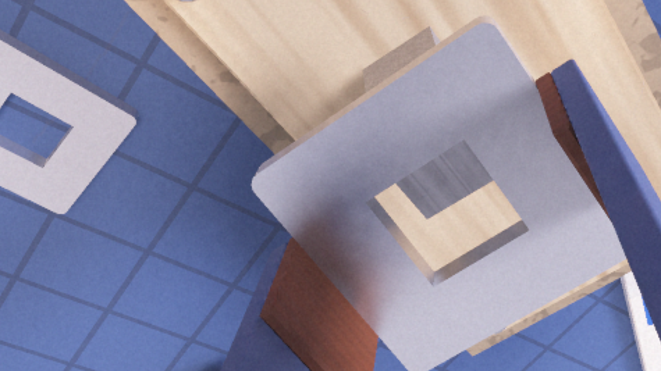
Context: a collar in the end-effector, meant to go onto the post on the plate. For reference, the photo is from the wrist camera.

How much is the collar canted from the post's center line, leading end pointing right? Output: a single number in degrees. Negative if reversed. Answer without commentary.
+6
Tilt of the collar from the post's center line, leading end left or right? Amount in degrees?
right, 6°
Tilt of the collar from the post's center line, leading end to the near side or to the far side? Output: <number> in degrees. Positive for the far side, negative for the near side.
+14
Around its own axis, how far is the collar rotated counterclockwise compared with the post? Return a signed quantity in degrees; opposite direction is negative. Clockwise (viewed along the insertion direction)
+2
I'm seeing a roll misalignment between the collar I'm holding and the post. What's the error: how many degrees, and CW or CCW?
2° CCW
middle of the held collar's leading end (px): (448, 202)
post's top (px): (441, 168)
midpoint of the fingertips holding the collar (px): (452, 210)
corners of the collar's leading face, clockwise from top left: (252, 169), (488, 8), (636, 234), (416, 360)
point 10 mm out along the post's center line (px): (451, 208)
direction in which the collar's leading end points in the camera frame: [0.00, -0.43, 0.90]
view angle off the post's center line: 36°
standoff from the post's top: 8.8 mm
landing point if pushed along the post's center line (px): (439, 167)
